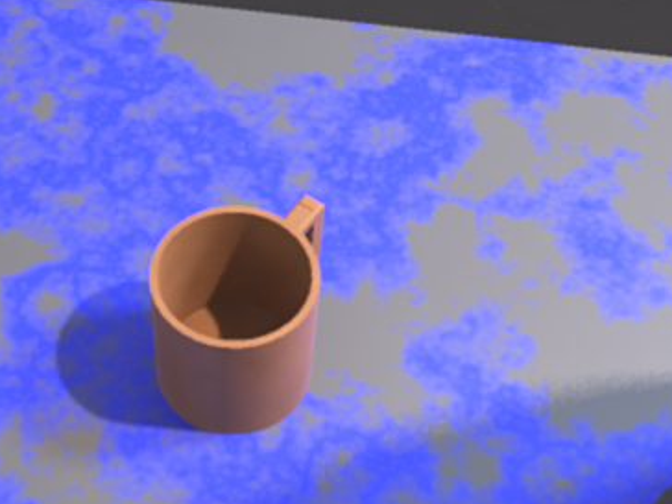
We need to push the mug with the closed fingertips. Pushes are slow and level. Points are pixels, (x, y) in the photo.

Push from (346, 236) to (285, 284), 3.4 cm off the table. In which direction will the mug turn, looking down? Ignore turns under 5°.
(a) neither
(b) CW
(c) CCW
a
